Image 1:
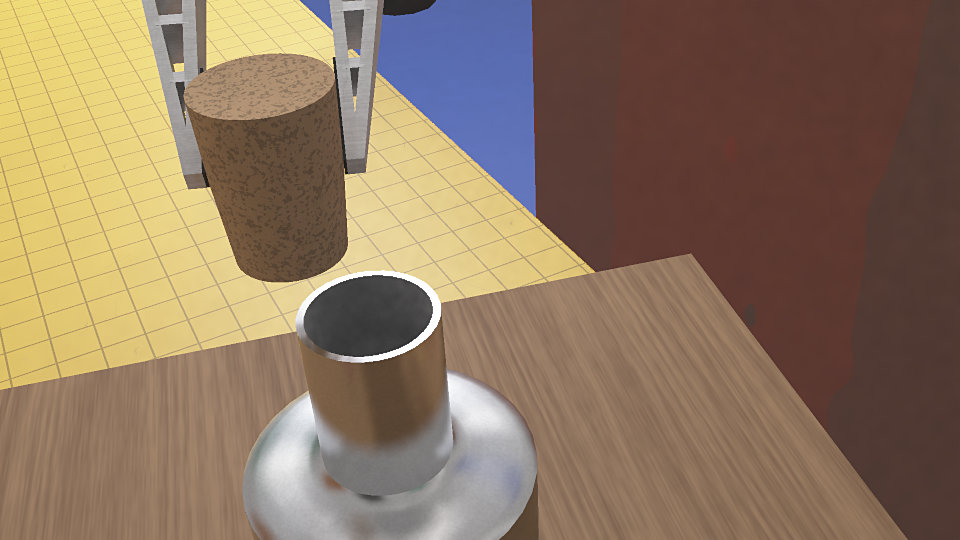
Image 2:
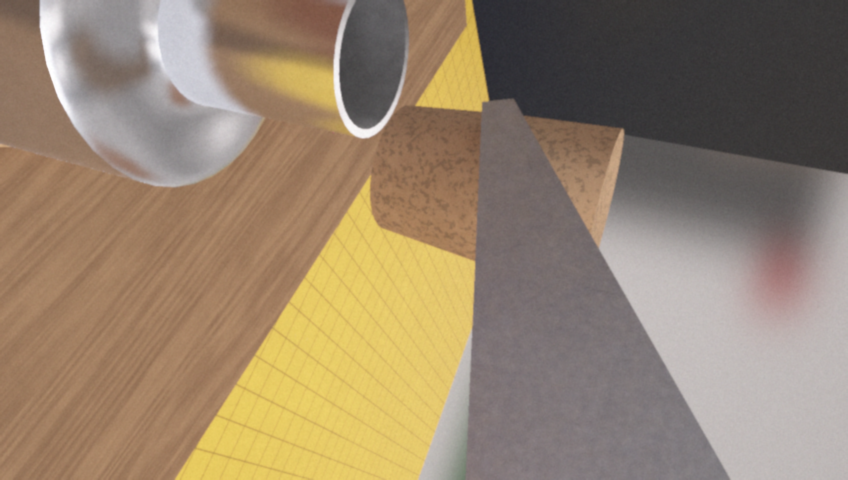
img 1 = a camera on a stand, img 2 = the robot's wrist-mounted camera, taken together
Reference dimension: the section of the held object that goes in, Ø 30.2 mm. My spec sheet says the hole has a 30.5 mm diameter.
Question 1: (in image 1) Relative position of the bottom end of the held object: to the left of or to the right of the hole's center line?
Left
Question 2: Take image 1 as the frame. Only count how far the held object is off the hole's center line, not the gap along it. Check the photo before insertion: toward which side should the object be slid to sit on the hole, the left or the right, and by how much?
The right, 15.0 mm
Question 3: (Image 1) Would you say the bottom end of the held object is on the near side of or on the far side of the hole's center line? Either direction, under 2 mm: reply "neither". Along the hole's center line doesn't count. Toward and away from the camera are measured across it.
Far side
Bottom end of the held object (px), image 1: (292, 249)
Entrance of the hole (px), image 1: (368, 313)
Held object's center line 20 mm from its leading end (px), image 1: (278, 176)
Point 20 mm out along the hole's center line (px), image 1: (358, 243)
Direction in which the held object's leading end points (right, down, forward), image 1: [0.05, 0.81, 0.59]
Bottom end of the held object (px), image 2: (399, 168)
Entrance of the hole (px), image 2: (375, 58)
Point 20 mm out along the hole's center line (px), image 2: (462, 72)
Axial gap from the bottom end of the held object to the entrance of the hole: 10.9 mm
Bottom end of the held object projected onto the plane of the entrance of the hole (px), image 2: (354, 158)
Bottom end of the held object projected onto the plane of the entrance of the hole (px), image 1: (299, 285)
